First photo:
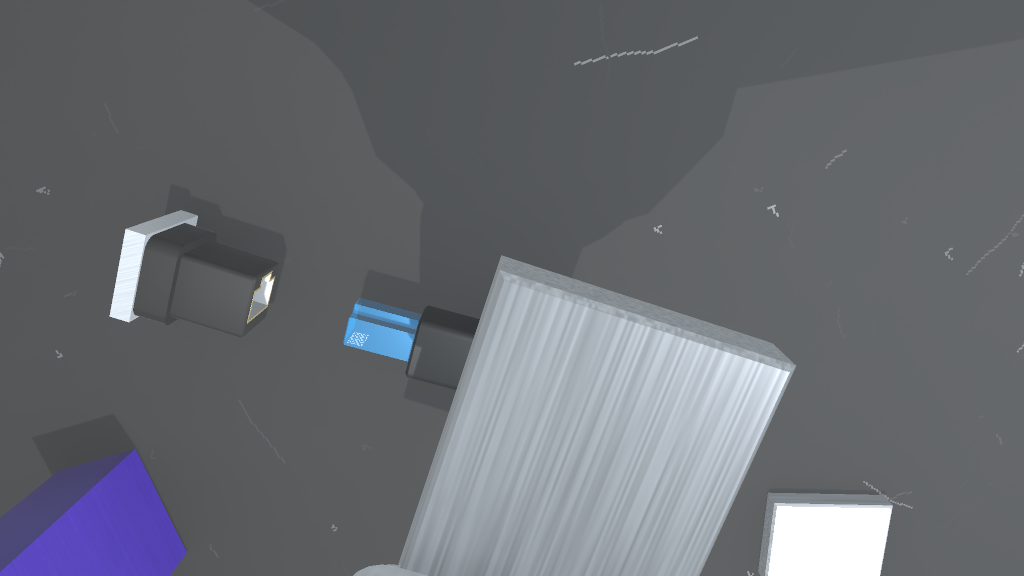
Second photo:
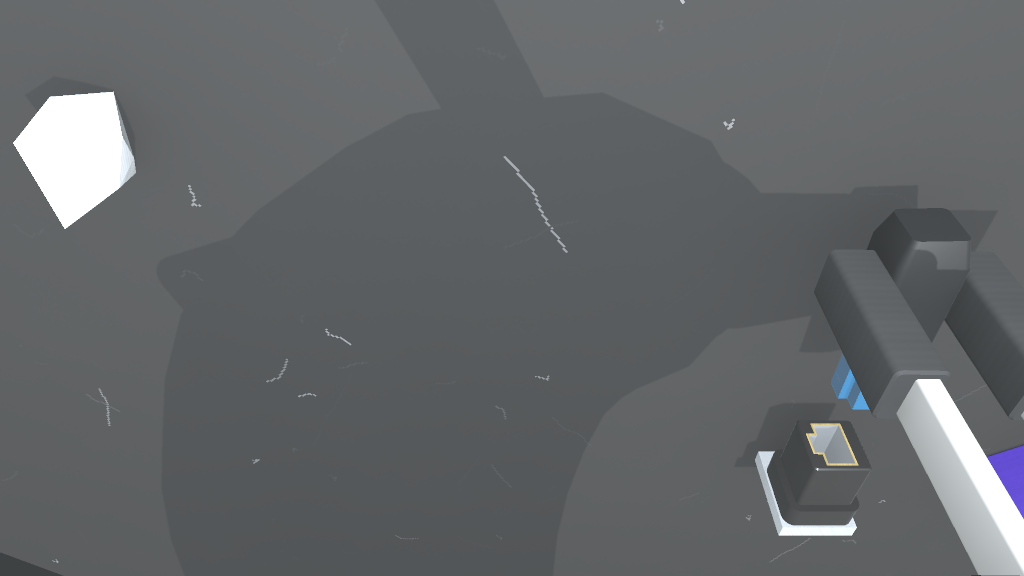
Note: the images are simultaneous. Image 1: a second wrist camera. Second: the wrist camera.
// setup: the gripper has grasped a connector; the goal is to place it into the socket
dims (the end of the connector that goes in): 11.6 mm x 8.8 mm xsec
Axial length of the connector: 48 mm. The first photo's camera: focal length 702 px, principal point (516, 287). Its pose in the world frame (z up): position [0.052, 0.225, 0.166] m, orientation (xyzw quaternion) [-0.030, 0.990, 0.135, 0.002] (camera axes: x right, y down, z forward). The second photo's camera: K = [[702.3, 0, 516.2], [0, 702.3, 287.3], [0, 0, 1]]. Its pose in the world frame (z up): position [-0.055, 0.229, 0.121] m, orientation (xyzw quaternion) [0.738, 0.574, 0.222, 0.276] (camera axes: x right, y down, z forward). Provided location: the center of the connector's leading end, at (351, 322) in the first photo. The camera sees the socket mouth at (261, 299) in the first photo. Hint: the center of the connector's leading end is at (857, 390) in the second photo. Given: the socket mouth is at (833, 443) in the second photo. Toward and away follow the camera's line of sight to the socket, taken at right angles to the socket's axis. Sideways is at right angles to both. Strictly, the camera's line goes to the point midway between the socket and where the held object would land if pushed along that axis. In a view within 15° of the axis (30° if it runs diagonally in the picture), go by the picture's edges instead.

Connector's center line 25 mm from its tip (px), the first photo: (457, 351)
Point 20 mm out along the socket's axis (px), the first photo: (346, 325)
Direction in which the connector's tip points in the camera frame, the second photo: [0.03, 0.75, 0.66]
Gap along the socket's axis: 20.9 mm
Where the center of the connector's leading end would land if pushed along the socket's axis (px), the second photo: (829, 443)
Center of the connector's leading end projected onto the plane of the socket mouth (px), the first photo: (262, 294)

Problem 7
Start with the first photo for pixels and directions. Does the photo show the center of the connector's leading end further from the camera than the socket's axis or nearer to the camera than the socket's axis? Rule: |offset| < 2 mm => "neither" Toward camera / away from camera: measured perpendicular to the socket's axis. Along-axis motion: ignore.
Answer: neither

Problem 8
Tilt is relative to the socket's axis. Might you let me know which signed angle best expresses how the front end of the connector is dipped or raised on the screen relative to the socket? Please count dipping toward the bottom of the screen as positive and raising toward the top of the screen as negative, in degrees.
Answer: +2.5°

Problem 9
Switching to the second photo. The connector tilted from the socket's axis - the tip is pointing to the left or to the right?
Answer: Right
